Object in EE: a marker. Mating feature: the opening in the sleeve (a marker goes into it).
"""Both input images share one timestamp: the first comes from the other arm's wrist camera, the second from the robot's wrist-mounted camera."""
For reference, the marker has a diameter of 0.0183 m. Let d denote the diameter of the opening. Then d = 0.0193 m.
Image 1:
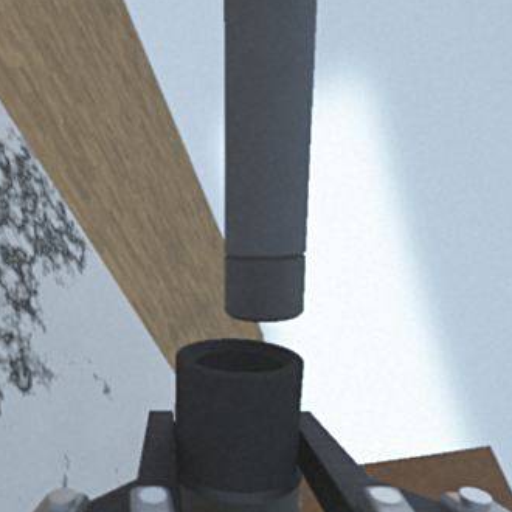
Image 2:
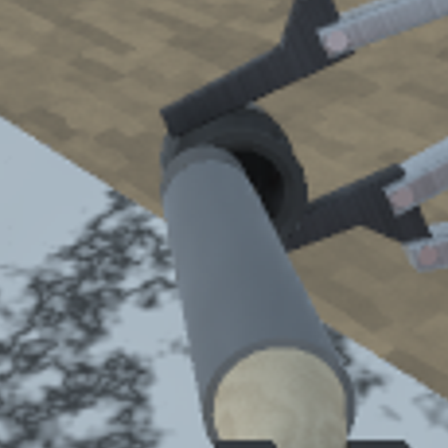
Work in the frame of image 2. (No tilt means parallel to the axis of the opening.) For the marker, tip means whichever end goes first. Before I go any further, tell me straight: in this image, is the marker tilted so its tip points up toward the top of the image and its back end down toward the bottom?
Yes

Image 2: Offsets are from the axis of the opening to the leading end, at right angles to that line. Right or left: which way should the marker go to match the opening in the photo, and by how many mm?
Right, 9 mm

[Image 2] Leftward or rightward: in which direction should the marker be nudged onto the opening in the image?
Rightward

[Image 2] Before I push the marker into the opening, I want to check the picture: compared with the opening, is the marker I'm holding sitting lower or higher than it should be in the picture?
higher

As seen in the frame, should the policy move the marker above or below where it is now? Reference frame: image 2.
Below

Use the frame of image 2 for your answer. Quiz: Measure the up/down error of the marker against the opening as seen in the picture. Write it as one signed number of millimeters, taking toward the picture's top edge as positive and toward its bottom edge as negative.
+3 mm
